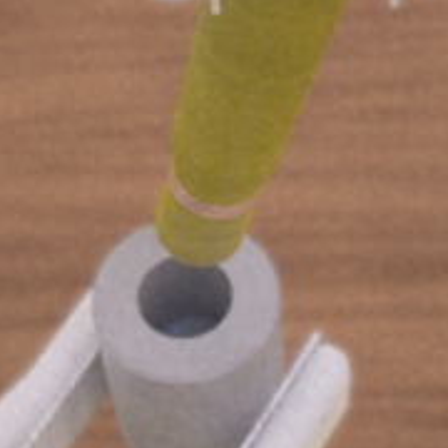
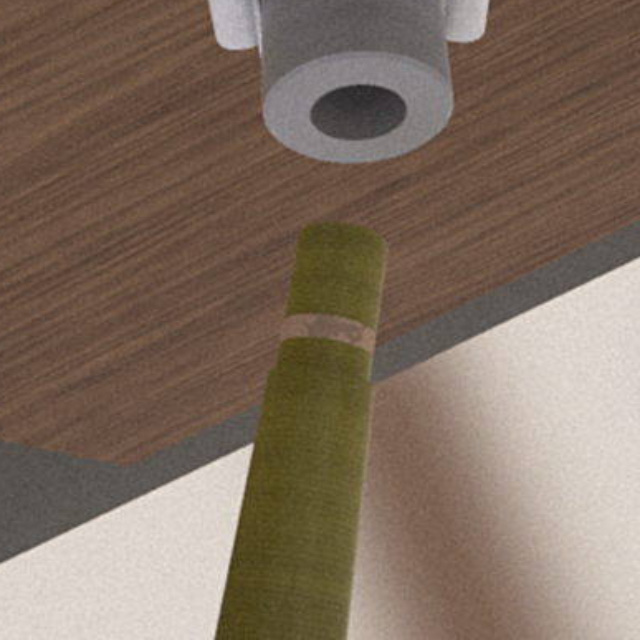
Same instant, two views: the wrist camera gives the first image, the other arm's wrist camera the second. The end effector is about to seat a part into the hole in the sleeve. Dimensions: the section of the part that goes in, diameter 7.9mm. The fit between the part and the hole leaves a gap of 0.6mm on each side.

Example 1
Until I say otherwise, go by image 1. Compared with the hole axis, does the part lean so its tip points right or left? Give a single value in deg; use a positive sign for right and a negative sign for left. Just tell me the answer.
-13.5
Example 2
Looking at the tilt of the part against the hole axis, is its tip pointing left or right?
left
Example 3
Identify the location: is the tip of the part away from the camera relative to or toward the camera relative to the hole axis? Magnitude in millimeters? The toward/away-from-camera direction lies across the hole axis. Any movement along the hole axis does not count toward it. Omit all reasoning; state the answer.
1 mm toward
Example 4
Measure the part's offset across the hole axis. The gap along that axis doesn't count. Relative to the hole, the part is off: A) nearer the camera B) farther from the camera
A
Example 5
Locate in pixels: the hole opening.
(184, 296)
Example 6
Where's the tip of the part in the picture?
(198, 229)
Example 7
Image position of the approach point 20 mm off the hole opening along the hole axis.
(166, 182)
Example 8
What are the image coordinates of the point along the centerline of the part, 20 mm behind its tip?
(240, 99)
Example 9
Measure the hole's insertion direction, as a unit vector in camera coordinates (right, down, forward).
[0.00, 0.53, 0.85]
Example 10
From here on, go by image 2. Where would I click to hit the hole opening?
(358, 113)
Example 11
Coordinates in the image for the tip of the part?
(343, 238)
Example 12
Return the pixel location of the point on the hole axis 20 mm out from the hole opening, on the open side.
(373, 309)
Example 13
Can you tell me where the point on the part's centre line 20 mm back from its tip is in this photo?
(307, 468)
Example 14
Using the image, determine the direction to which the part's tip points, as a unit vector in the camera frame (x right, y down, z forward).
[0.14, -0.89, 0.43]
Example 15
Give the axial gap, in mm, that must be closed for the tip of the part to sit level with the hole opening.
13 mm
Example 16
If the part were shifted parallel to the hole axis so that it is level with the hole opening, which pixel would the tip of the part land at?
(336, 119)
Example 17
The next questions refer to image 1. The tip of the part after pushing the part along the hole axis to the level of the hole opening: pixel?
(208, 298)
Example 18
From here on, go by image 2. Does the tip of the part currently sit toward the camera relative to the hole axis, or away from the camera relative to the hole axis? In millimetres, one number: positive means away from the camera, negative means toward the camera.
1
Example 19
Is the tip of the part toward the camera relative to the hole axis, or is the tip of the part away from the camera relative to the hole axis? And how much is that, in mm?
1 mm away
